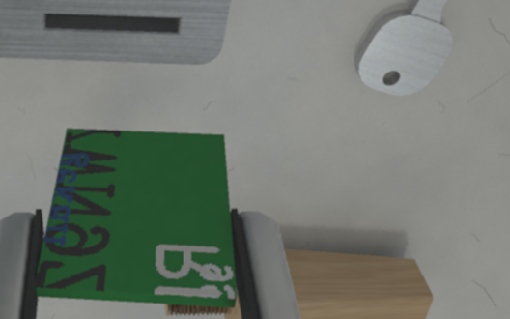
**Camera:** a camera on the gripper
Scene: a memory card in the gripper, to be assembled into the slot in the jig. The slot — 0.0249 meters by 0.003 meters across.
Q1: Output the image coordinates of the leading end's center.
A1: (144, 136)

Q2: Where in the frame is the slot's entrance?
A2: (112, 24)

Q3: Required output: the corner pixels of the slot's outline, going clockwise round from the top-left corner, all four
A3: (44, 14), (180, 19), (178, 33), (45, 29)

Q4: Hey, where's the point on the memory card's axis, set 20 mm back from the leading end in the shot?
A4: (138, 227)

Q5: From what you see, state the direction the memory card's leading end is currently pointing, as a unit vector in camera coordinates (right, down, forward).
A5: [0.08, -0.68, 0.73]

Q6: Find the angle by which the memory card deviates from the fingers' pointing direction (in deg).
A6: 5°

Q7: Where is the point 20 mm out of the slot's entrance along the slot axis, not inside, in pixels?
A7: (112, 86)

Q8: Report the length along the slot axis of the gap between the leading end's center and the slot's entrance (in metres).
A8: 0.032 m

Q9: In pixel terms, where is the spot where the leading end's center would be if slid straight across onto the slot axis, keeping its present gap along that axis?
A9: (112, 130)

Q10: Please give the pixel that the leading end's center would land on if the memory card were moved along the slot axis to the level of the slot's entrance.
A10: (138, 29)

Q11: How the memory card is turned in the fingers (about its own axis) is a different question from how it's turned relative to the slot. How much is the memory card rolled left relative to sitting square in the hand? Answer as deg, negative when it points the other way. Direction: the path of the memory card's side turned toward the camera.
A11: 0

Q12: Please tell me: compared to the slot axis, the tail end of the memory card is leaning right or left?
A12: left

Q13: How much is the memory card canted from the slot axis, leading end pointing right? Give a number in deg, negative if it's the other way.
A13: 4

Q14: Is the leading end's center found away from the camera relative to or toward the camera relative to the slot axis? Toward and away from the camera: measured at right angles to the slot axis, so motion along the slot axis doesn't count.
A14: away

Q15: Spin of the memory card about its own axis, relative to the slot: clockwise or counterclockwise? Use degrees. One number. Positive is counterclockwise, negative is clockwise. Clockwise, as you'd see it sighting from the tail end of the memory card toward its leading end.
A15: 3

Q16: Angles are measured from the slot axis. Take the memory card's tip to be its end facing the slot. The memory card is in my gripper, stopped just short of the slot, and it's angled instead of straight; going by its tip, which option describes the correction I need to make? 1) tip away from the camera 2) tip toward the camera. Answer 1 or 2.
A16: 2

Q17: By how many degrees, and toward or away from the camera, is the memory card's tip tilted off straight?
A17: 2 degrees, away from the camera.
